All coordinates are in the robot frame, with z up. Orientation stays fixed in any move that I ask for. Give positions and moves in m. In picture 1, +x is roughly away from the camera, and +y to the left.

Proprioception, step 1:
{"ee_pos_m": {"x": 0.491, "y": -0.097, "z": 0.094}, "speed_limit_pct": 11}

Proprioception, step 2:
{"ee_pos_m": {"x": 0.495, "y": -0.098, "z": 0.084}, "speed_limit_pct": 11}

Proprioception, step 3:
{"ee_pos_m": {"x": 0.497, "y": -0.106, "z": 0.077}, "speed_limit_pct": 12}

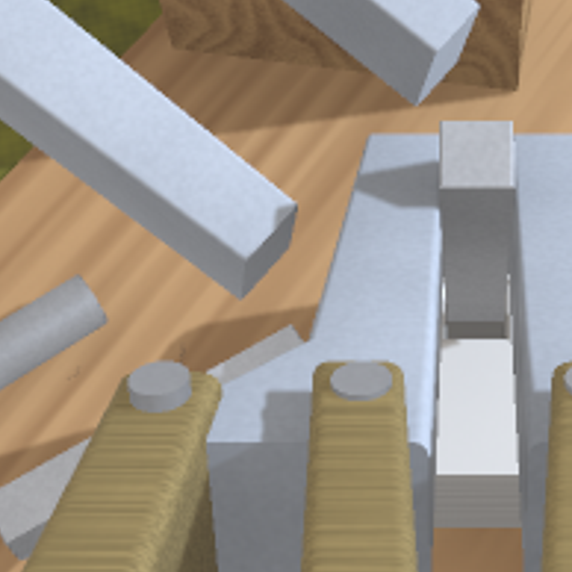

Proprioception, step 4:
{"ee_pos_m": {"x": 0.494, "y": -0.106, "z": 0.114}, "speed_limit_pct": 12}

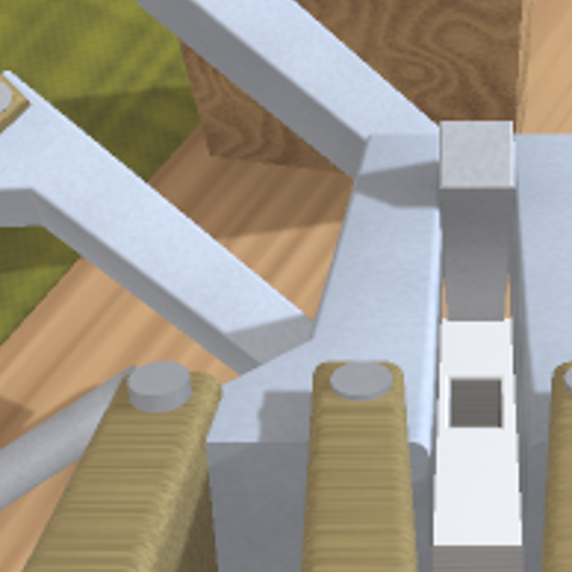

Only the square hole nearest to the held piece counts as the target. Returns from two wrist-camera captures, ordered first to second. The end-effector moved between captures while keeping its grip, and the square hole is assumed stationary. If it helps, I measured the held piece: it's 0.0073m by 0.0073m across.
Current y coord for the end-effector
-0.106 m
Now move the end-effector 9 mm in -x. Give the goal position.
{"x": 0.485, "y": -0.106, "z": 0.114}
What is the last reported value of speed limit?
12%
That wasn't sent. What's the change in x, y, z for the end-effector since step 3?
{"x": -0.003, "y": 0.000, "z": 0.037}
